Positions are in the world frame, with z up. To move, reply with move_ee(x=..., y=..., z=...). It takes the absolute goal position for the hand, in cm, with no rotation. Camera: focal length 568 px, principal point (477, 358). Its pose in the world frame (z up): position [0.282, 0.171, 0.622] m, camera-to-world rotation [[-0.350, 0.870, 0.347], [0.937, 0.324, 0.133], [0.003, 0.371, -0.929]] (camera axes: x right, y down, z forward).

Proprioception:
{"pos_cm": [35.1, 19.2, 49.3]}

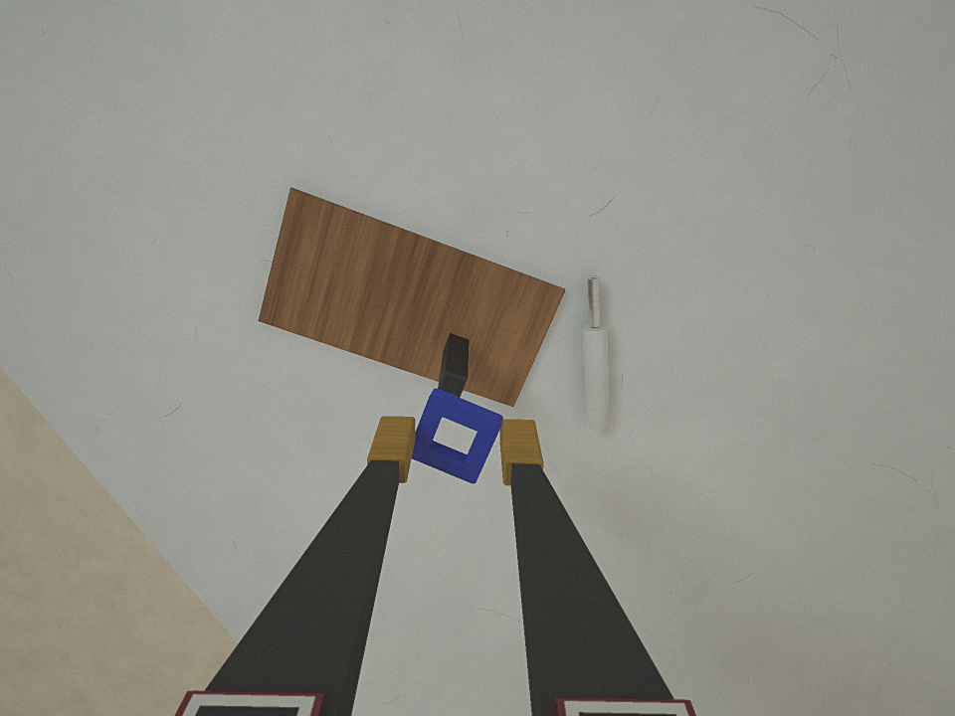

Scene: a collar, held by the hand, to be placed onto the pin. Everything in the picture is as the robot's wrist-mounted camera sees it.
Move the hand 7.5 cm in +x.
move_ee(x=42.6, y=19.2, z=49.3)
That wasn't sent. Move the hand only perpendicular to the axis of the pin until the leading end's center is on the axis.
move_ee(x=34.8, y=18.9, z=49.3)
